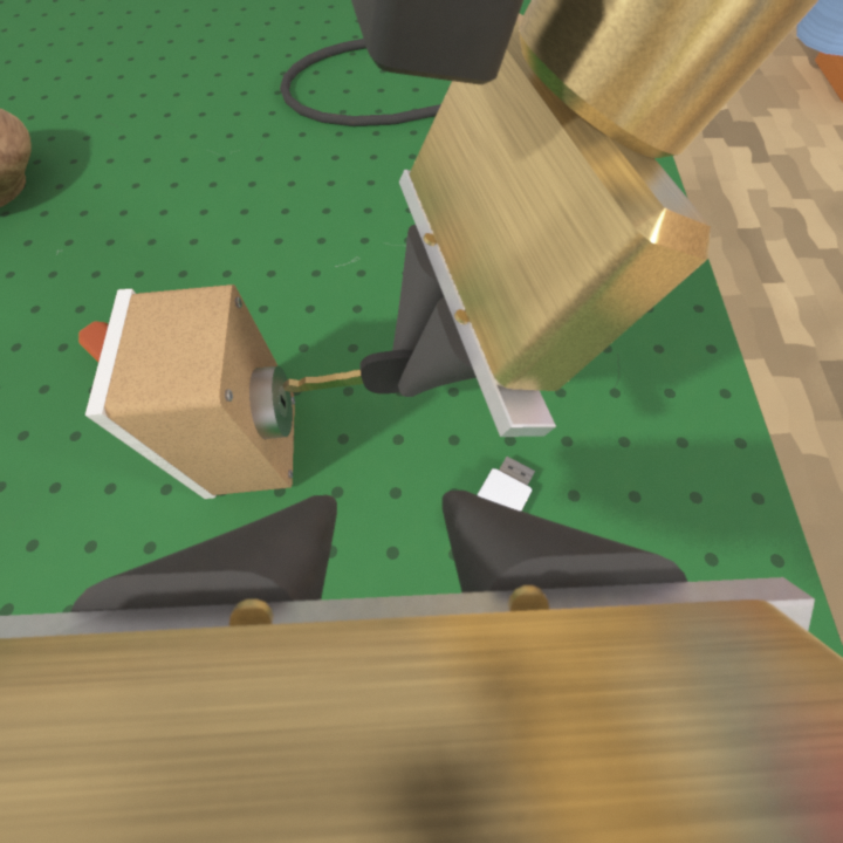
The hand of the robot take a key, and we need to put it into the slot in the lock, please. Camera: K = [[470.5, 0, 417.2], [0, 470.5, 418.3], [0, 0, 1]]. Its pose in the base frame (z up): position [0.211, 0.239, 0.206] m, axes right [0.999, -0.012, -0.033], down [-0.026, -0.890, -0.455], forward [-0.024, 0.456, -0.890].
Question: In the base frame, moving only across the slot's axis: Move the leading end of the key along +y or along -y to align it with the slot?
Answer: -y
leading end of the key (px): [284, 386]
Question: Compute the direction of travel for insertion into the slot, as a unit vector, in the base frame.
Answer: [-1.00, -0.08, 0.00]
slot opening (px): [282, 401]
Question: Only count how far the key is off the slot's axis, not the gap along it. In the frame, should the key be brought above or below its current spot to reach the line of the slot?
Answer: Below
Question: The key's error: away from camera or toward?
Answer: Away from the camera.
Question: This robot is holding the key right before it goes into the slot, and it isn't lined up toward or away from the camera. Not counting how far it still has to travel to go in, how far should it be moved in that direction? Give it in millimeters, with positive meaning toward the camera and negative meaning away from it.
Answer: +4.0 mm
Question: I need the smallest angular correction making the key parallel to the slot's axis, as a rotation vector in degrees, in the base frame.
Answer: [0, 3, 0]
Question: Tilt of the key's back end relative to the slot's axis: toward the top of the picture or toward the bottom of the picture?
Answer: up
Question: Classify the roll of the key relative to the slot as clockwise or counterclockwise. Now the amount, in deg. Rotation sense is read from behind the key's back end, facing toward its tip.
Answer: Unclear from this view: probably between 9° clockwise and 27° counterclockwise. A closer look or another angle would help.
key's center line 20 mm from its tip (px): [333, 380]
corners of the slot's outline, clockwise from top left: [280, 393], [285, 402], [285, 409], [280, 401]
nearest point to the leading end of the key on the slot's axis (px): [283, 401]
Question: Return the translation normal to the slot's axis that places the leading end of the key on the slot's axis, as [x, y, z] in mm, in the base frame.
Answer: [0.6, -7.1, 0.3]
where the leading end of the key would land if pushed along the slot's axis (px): [283, 386]
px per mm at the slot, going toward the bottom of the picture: 2.5
